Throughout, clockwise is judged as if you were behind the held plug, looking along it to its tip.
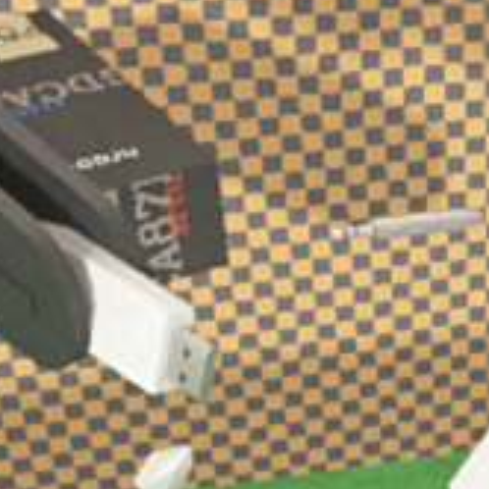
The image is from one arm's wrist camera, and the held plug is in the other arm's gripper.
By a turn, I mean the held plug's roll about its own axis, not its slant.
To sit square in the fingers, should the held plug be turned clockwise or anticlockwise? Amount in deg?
16.4° clockwise
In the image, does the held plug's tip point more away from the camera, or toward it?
Toward
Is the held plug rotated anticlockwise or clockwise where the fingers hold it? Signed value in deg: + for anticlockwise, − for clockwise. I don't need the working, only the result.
16.4
